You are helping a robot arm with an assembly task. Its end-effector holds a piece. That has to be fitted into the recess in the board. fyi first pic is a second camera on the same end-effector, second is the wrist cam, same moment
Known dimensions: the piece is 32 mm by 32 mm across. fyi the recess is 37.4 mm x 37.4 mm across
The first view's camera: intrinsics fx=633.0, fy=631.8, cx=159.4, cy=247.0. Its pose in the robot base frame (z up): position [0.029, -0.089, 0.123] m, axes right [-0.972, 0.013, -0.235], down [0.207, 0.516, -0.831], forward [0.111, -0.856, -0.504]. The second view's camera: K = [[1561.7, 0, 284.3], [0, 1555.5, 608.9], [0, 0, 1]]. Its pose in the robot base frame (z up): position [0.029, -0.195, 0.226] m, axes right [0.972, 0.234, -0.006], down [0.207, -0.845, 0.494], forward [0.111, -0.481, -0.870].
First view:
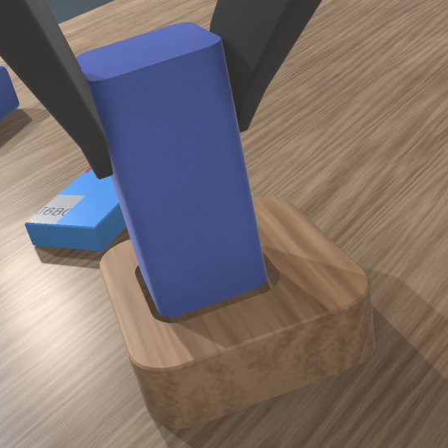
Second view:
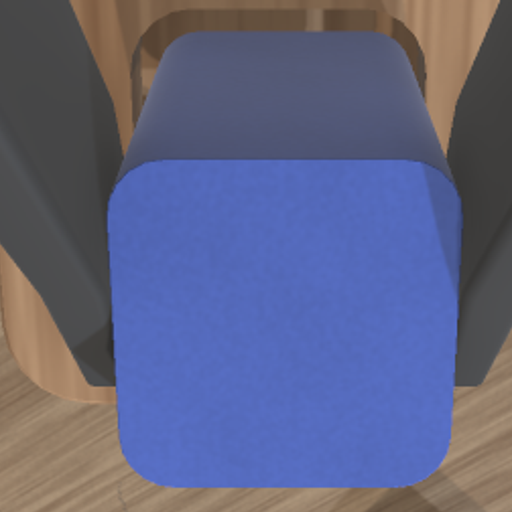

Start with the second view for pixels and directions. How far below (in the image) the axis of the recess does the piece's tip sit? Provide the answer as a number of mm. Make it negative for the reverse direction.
-0.1

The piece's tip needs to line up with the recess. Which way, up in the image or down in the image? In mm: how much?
down, 0.1 mm

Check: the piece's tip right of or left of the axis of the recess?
right

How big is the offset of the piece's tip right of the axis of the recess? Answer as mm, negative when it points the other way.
+0.8

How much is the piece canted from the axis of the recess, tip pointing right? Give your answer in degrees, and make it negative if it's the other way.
0

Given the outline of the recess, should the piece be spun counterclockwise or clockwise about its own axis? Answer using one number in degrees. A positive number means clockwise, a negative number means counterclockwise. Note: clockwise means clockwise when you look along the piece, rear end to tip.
0

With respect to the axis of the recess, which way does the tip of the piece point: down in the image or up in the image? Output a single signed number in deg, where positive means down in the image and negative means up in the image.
0
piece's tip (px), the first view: x=201, y=273
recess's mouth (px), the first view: x=203, y=272
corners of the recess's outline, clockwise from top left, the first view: x=130, y=263, x=240, y=225, x=289, y=283, x=158, y=330
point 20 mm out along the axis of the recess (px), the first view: x=189, y=214
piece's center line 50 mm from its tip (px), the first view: x=159, y=112
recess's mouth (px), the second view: x=278, y=161
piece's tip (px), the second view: x=284, y=160
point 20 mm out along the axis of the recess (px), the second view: x=276, y=201
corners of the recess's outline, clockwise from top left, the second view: x=127, y=8, x=429, y=9, x=416, y=300, x=140, y=299
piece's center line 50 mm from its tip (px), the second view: x=284, y=278
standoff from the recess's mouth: 0.2 mm
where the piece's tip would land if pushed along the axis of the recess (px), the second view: x=284, y=159
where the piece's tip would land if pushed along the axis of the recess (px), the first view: x=201, y=273
